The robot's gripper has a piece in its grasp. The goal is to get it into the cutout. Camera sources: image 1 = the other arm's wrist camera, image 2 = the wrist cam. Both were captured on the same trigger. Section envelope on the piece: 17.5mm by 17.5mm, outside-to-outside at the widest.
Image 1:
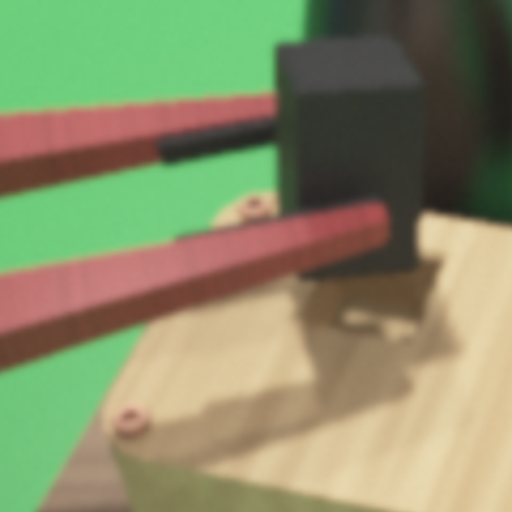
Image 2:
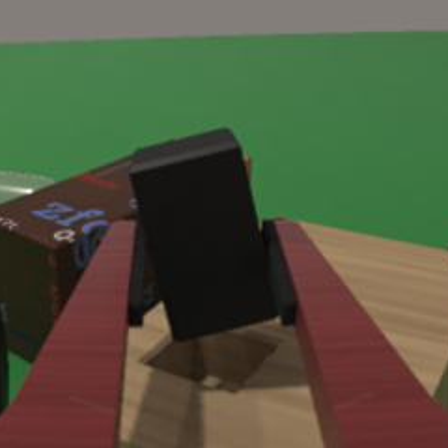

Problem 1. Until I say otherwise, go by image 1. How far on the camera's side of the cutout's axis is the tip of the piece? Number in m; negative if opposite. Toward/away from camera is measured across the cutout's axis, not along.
+0.0018
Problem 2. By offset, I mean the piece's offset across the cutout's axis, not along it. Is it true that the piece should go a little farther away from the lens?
Yes
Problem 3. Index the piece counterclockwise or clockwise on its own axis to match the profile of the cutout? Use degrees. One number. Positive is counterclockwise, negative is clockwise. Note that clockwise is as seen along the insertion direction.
-33
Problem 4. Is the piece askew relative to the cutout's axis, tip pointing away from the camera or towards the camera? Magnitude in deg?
15° towards
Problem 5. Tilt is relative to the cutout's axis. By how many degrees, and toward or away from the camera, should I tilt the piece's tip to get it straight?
15 degrees, away from the camera.
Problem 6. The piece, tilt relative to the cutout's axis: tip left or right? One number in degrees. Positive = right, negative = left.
-8
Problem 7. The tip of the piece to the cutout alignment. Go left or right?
Right
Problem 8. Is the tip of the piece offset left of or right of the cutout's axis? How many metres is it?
0.0027 m left
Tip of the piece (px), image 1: x=346, y=251
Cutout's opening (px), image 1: x=371, y=286
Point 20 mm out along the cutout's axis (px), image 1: x=356, y=187
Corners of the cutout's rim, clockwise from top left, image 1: x=336, y=237, x=444, y=256, x=408, y=338, x=294, y=317
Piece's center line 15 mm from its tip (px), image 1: x=347, y=158
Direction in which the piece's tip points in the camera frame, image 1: [-0.07, 0.87, 0.49]
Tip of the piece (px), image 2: x=223, y=314
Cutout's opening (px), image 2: x=212, y=351
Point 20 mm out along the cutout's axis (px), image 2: x=215, y=251
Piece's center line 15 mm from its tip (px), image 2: x=203, y=231
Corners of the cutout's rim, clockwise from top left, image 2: x=143, y=361, x=193, y=316, x=278, y=340, x=234, y=390
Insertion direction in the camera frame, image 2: [0.00, 0.97, 0.26]
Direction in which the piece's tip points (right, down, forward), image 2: [0.24, 0.97, 0.09]
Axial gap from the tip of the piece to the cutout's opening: 0.0095 m
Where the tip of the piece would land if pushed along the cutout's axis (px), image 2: x=222, y=360
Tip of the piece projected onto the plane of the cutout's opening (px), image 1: x=354, y=297
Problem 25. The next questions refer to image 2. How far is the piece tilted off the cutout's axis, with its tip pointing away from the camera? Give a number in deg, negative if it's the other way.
-9
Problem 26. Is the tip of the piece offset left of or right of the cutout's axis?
Right
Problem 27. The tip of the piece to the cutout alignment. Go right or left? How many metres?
0.0017 m left
